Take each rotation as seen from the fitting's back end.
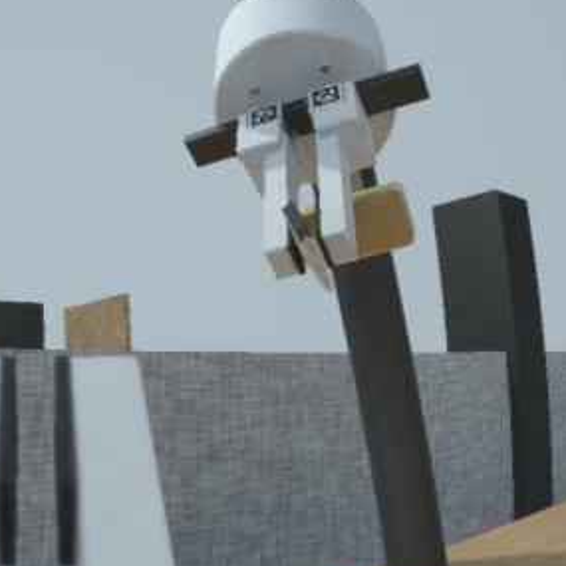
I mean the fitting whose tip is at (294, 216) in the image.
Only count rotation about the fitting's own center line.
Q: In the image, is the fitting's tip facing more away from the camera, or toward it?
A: Toward

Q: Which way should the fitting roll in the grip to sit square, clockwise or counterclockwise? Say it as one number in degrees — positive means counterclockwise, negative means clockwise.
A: +19

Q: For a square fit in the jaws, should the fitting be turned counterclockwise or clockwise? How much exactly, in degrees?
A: Counterclockwise, 19°
